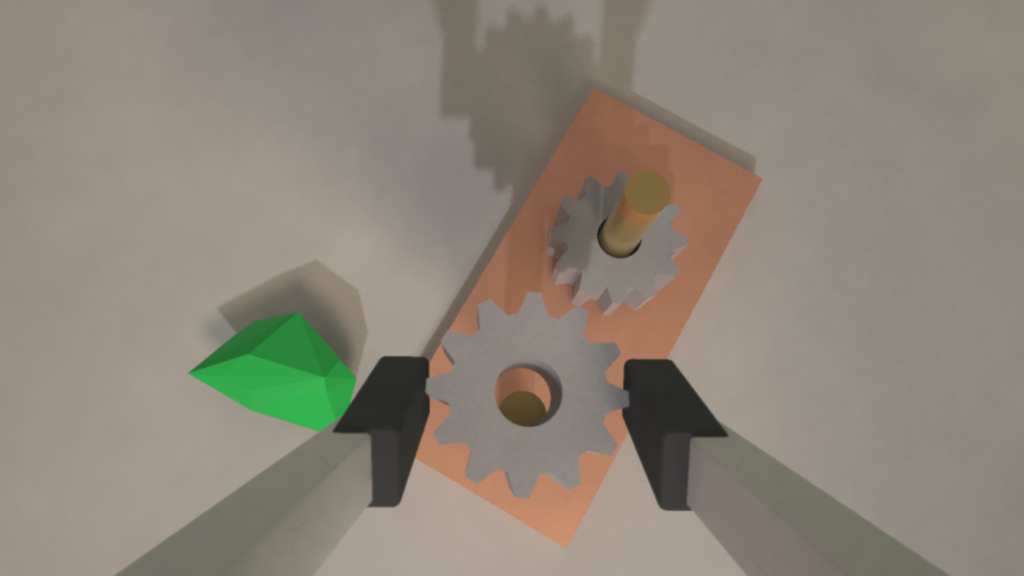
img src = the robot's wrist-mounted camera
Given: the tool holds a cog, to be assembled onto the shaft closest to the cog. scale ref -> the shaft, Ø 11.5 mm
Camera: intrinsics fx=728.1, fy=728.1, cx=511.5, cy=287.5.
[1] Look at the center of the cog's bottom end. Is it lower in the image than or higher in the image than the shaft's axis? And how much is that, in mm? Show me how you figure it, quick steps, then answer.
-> Leading end at x=520, y=397, shaft at x=522, y=415
Gap along the axis ≈ 0.8 mm
Pushed straight on, it lands at x=520, y=397
Its miss has a component of 17.5 px toward the top of the picture
Scale that way ≈ 4.33 px/mm
Offset = 17.5 / 4.33 = 4.0 mm
Answer: Higher, 4.0 mm
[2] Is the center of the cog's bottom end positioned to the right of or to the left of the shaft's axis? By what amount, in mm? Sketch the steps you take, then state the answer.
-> Leading end at x=520, y=397, shaft at x=522, y=415
Gap along the axis ≈ 0.8 mm
Pushed straight on, it lands at x=520, y=397
Its miss has a component of 1.5 px left
Scale that way ≈ 4.27 px/mm
Offset = 1.5 / 4.27 = 0.4 mm
Answer: Left, 0.4 mm
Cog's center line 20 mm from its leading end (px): x=527, y=393
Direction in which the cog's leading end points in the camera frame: [-0.06, 0.20, 0.98]
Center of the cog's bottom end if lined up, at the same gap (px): x=522, y=415
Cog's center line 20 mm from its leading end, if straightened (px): x=524, y=393
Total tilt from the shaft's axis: 2 degrees
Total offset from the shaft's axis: 4.1 mm
